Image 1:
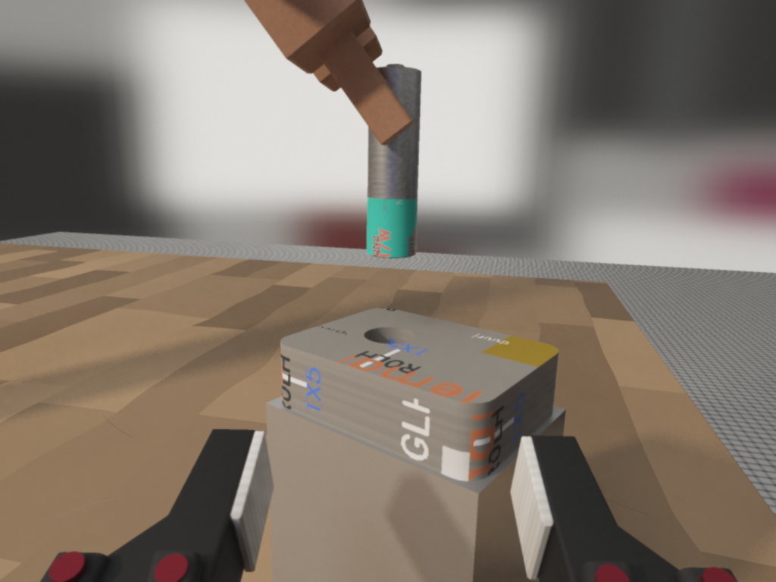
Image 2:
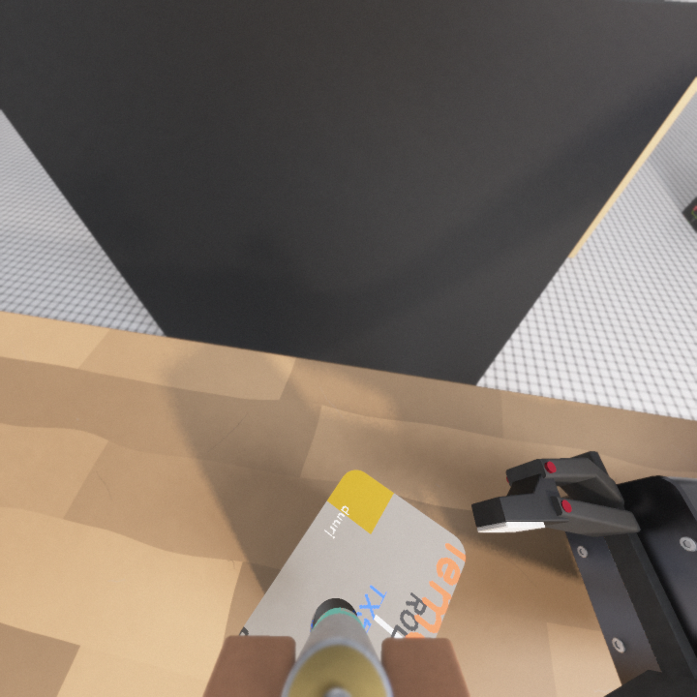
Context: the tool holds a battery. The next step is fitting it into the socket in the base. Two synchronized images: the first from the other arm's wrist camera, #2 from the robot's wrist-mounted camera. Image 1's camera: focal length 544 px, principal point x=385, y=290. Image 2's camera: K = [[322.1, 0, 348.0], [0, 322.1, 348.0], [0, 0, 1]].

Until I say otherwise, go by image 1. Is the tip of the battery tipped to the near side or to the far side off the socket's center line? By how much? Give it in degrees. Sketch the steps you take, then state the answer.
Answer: Tip at x=391, y=254
50 mm back along its center line: x=395, y=70
If it were straight, that would be at x=395, y=70
The difference has a component of 0.0 px to the far side
At about 0.58 px/mm, that's 0.0 / 0.58 = 0.0 mm
Its back end leans asin(0.0 / 50) = 0° that way
So: 0°

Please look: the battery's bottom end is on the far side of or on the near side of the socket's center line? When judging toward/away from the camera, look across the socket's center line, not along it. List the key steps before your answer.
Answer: Tip at x=391, y=254, socket at x=390, y=335
Gap along the axis ≈ 25.0 mm
Pushed straight in, it lands at x=389, y=336
Its miss has a component of 1.3 px to the near side
Scale that way ≈ 1.06 px/mm
Offset = 1.3 / 1.06 = 1.2 mm
So: near side
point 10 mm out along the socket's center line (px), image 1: x=390, y=303
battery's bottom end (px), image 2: x=338, y=644
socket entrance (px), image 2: x=335, y=630
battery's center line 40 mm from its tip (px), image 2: x=337, y=691
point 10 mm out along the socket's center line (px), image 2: x=334, y=634
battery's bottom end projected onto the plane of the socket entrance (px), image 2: x=339, y=630
